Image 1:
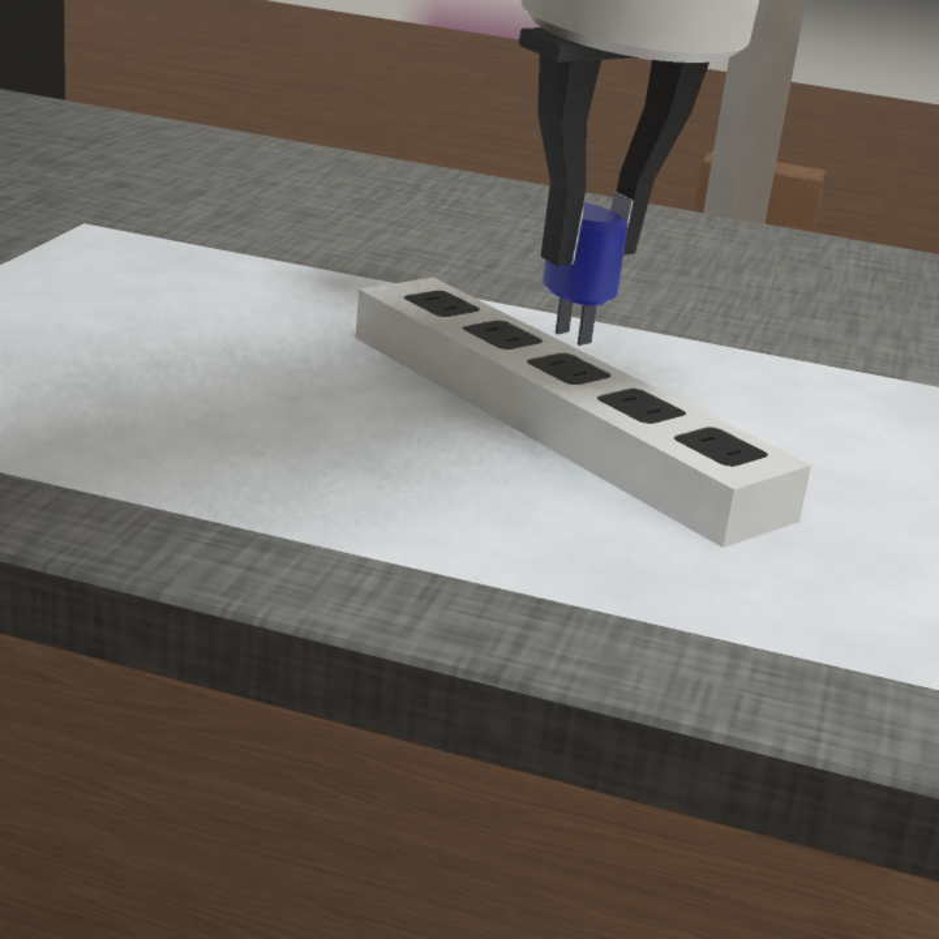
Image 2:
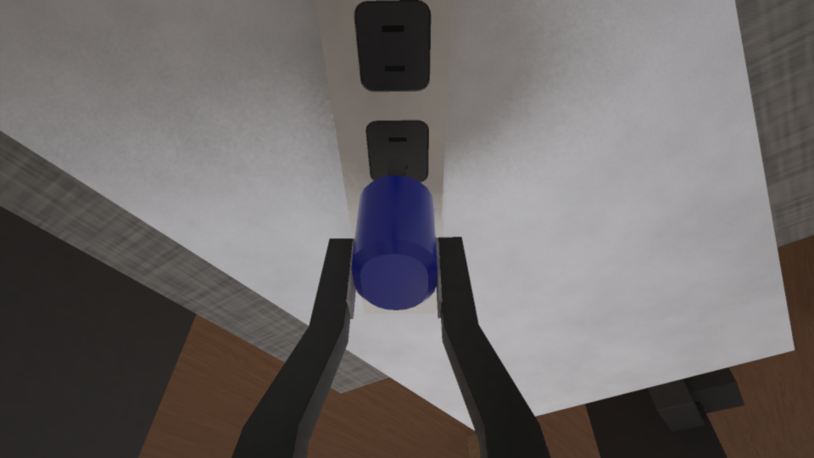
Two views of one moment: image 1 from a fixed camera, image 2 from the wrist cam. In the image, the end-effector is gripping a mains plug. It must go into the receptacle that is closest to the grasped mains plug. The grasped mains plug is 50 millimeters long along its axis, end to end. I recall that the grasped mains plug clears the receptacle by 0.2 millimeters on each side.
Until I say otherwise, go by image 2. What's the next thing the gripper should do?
It's lined up and straight, so slide it straight in.
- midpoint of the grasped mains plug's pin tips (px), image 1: [573, 338]
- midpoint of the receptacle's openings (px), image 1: [568, 368]
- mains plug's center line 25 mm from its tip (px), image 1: [581, 277]
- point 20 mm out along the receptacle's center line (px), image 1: [575, 319]
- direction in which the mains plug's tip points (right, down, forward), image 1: [-0.10, 0.90, 0.43]
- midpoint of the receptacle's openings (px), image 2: [398, 153]
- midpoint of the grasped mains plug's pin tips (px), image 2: [397, 173]
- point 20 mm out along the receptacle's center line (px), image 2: [397, 187]
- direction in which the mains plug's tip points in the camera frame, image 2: [0.00, -0.71, 0.71]
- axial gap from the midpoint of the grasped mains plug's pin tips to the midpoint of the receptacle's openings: 12 mm
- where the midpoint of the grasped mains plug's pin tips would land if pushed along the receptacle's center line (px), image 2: [398, 153]
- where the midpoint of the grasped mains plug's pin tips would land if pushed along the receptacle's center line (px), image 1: [569, 368]
